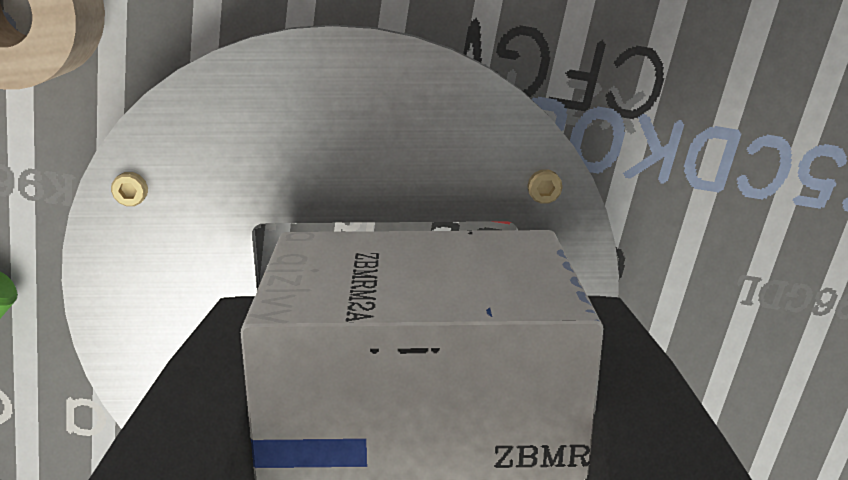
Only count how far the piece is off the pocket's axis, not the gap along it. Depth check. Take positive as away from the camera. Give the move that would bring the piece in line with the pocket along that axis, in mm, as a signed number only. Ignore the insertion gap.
+3.2

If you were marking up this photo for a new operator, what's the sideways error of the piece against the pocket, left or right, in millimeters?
Right, 5.4 mm

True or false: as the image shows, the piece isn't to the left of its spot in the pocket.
True

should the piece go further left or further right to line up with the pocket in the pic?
further left
